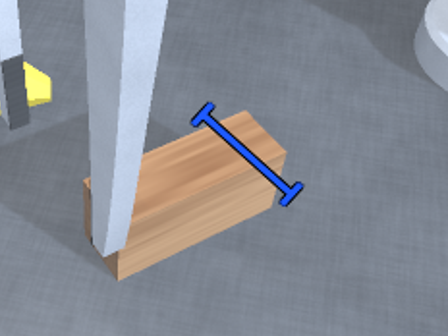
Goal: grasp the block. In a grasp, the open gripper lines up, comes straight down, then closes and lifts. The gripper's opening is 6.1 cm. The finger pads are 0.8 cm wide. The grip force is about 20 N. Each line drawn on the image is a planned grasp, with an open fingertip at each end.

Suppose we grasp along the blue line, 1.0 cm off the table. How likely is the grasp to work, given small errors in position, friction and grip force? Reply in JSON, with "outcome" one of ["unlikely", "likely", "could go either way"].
{"outcome": "unlikely"}
